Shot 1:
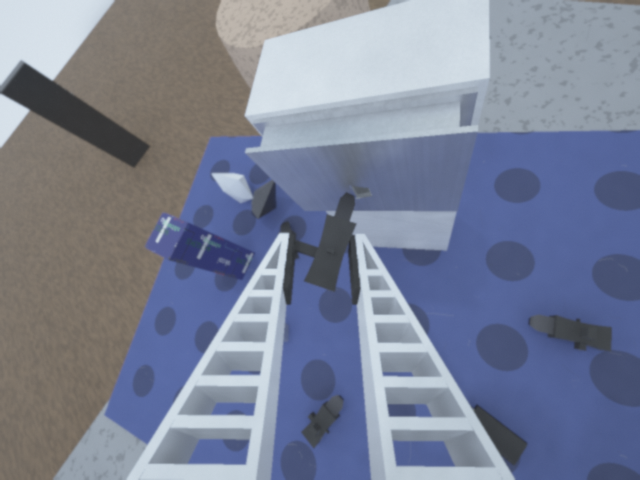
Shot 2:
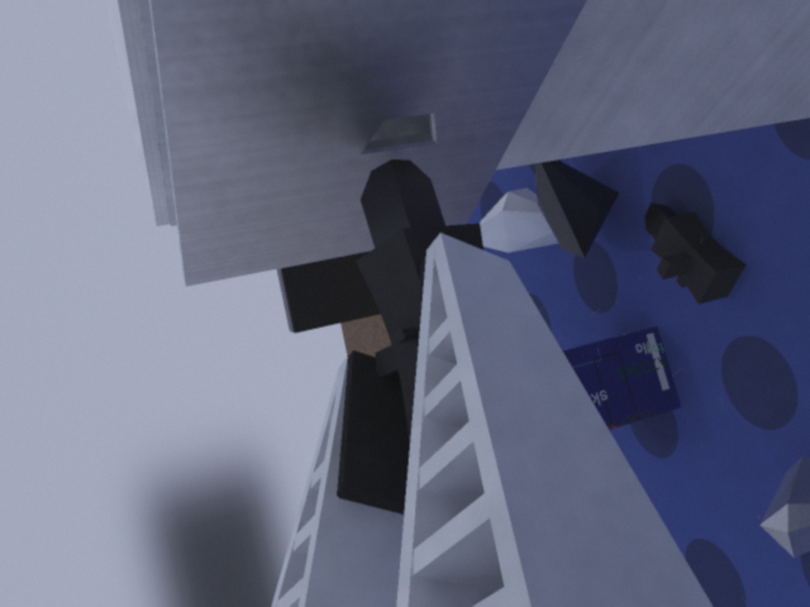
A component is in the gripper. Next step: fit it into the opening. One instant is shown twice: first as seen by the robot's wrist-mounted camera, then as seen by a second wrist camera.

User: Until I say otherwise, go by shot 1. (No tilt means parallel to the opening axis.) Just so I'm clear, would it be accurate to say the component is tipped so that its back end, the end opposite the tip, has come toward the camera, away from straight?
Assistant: No

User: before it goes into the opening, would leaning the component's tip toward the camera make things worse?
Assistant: yes

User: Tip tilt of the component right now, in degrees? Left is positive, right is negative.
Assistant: -10°

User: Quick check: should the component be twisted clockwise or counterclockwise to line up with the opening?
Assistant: counterclockwise

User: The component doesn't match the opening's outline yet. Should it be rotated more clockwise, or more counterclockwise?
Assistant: It should be rotated more counterclockwise.

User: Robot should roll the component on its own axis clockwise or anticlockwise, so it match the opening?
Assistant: anticlockwise

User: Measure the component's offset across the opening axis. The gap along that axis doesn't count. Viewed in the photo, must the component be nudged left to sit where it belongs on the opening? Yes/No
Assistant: No
